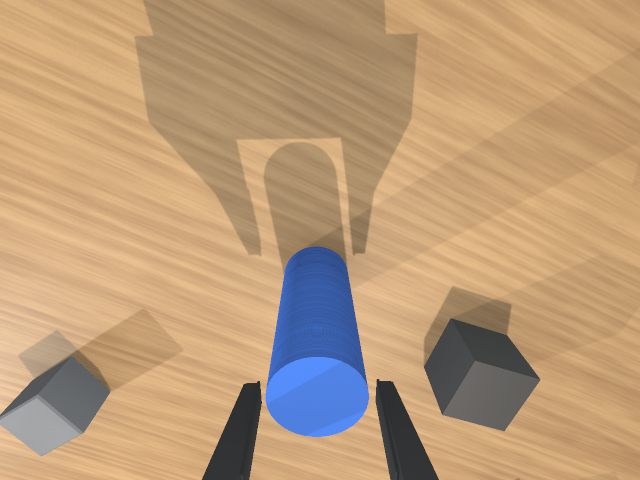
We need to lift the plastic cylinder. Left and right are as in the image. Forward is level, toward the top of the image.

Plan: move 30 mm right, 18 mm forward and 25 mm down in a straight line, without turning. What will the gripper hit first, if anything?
The plastic cylinder
